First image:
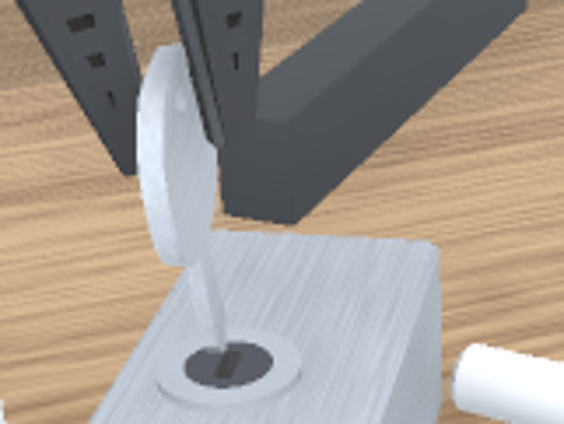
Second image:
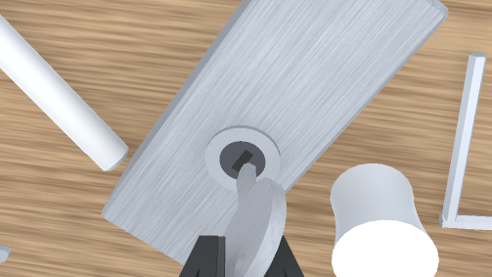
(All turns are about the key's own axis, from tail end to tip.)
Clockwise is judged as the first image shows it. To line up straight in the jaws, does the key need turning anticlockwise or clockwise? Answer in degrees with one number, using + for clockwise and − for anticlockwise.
-30
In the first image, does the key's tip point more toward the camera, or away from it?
Away
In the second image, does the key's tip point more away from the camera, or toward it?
Away
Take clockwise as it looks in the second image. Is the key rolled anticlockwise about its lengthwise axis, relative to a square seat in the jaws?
No
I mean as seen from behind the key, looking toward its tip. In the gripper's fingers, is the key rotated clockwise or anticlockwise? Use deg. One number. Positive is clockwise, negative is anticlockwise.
+30
